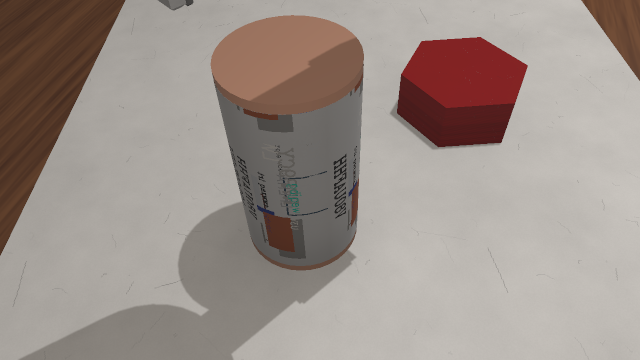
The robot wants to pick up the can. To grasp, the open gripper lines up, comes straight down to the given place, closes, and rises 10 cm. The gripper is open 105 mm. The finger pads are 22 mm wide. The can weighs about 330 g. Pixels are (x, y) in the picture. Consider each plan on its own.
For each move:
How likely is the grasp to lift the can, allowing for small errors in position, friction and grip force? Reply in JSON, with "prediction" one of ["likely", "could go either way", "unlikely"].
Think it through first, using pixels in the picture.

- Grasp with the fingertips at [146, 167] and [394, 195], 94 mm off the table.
Way in: clear.
Between the pads: nothing. They close 4 mm to the side of it.
Answer: {"prediction": "unlikely"}

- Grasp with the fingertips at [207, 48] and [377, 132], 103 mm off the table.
Way in: clear.
The fingers overlap it by 19 mm from their tips.
Width at the pads: 65 mm
Once gripped, the pads press on it head-on.
Weight: about 330 g
Center of mass: [296, 154], 2 mm horizontally from the middle of where it's gripped
The pads can hold that.
Answer: {"prediction": "likely"}
